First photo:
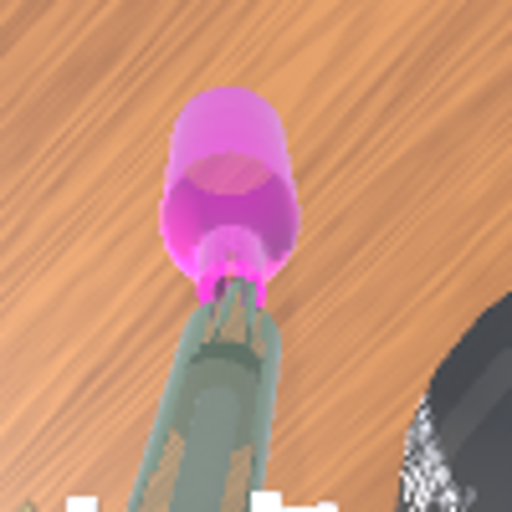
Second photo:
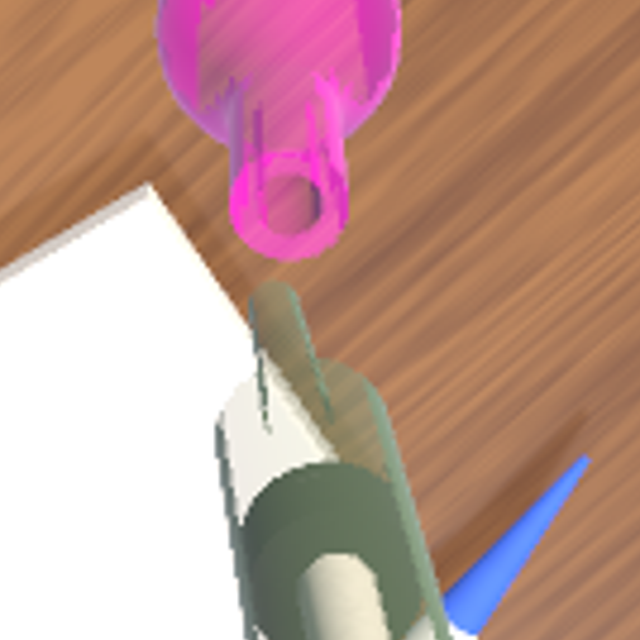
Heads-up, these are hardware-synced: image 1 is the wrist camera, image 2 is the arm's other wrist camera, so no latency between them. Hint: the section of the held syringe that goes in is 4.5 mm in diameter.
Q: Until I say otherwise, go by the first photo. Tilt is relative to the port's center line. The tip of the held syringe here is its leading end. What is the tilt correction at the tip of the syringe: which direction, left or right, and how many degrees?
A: Left, 4°
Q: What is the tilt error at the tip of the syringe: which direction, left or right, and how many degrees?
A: Right, 4°
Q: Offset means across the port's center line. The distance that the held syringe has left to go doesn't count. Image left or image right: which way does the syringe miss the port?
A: Image right
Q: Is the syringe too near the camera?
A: Yes
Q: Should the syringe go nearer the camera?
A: No
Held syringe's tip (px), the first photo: [242, 292]
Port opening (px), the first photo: [231, 292]
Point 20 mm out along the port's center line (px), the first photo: [232, 339]
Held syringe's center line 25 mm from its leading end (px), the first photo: [228, 357]
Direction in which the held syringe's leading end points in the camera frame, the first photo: [0.14, -0.40, 0.90]
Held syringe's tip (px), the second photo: [272, 303]
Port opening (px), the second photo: [289, 204]
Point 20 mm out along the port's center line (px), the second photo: [296, 316]
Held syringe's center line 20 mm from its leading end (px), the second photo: [300, 430]
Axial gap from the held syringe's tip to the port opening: 11 mm
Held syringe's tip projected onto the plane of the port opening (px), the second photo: [270, 243]
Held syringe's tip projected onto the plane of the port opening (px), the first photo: [241, 269]
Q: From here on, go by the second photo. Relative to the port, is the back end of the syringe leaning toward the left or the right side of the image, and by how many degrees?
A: Toward the right side, 4 degrees
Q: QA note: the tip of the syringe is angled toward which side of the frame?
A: Left
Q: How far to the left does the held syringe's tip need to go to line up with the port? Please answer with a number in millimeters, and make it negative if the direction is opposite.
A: -2
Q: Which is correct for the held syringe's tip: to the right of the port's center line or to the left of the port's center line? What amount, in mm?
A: 2 mm left
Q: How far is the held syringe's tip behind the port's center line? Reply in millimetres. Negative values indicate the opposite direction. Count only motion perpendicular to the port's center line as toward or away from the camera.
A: +3
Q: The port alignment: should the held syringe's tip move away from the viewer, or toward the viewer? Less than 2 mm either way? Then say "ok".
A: Toward
